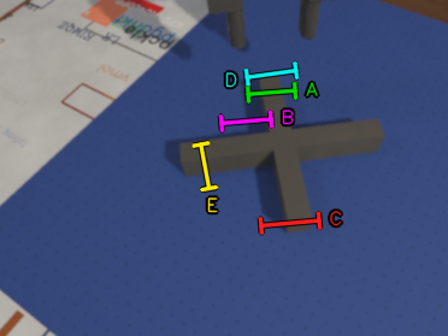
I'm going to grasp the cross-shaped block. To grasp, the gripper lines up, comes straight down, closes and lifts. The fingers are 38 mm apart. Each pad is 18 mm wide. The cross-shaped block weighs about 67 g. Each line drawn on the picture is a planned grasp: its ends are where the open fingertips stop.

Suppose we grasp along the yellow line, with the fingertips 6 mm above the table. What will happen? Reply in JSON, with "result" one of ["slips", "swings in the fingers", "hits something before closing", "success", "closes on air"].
{"result": "success"}
